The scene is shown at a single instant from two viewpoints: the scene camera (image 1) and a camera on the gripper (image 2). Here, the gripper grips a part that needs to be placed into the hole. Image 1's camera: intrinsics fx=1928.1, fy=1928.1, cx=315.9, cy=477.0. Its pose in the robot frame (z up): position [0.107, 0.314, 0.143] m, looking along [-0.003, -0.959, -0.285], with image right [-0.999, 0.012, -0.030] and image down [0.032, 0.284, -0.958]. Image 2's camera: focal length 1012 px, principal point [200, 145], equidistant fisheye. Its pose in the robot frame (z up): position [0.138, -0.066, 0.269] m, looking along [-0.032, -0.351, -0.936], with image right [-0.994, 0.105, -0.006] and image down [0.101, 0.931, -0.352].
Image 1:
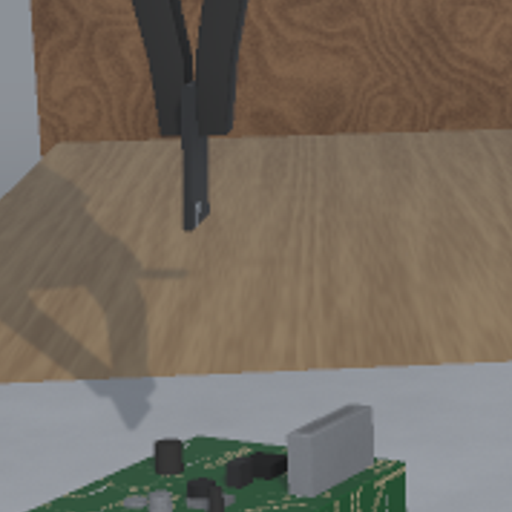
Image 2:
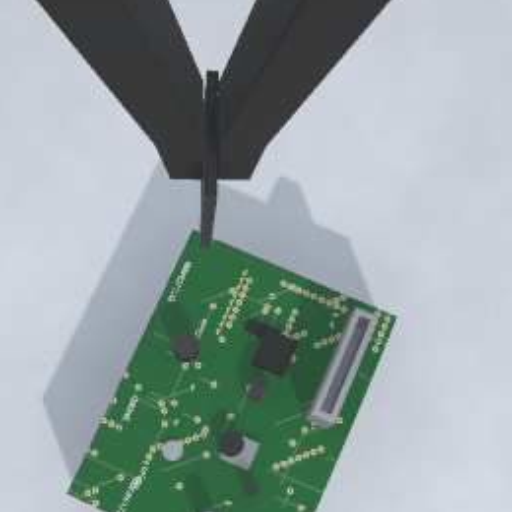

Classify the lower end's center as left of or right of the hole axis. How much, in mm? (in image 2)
left, 32.7 mm
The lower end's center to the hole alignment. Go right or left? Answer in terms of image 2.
right
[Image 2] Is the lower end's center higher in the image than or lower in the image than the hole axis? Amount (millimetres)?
higher, 30.5 mm
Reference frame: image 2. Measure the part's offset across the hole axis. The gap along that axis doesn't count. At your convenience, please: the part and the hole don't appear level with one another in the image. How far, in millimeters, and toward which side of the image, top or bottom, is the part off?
Toward the top, 30.5 mm
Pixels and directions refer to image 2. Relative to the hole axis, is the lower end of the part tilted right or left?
left
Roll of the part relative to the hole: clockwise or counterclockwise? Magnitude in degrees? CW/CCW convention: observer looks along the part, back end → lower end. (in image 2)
counterclockwise, 24 degrees
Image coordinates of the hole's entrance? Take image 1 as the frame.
[330, 418]
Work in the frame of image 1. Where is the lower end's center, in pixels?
[196, 222]
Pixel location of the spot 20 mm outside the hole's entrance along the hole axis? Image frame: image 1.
[328, 329]
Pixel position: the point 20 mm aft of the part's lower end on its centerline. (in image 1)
[195, 135]
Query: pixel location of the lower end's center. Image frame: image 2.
[205, 190]
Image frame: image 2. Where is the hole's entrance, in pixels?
[345, 364]
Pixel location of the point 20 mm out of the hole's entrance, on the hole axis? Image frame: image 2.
[358, 351]
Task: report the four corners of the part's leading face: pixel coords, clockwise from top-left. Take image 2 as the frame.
[201, 135], [211, 135], [210, 247], [199, 247]
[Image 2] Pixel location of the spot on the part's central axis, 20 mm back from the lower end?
[209, 156]
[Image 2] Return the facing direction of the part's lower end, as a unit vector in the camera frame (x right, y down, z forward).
[-0.03, 0.36, 0.93]
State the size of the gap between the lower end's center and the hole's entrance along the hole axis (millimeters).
38.9 mm
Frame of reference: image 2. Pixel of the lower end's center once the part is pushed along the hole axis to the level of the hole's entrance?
[206, 240]
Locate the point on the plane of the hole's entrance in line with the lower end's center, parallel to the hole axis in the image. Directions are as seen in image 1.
[204, 386]
